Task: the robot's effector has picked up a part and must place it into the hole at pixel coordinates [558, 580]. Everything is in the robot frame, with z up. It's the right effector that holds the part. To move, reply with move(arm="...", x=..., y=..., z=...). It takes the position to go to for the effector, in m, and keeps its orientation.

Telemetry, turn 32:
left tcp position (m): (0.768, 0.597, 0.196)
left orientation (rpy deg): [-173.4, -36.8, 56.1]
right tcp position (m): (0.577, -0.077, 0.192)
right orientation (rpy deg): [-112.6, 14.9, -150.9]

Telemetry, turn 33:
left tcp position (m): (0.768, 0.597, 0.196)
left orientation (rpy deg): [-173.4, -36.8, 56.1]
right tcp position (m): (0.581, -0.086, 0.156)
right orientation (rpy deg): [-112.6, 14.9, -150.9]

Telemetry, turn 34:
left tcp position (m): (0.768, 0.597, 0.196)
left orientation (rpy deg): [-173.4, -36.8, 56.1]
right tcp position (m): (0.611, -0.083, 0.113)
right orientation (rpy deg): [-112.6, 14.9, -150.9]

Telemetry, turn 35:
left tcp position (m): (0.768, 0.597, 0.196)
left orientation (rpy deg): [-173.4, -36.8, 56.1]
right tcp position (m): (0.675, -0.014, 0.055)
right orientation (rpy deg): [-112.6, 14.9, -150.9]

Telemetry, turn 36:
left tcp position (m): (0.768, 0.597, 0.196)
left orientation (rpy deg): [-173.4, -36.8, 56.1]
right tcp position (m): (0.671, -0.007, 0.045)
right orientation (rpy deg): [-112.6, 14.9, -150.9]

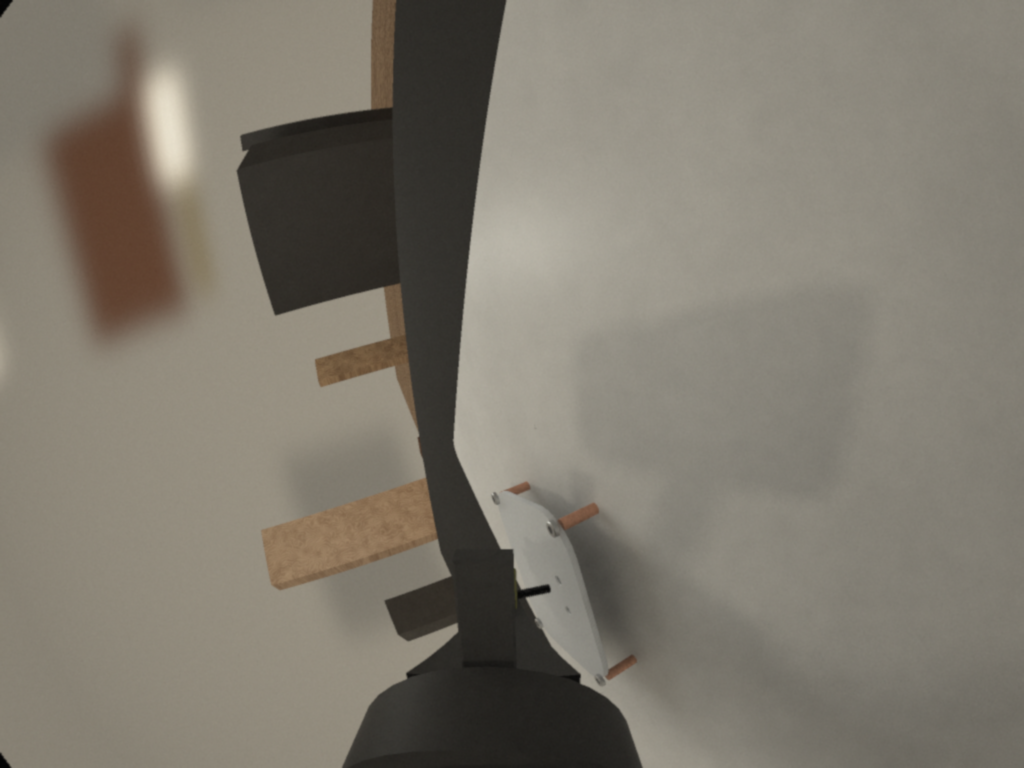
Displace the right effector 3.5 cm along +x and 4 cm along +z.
move(arm="right", x=0.706, y=-0.007, z=0.085)
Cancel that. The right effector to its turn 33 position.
move(arm="right", x=0.581, y=-0.086, z=0.156)
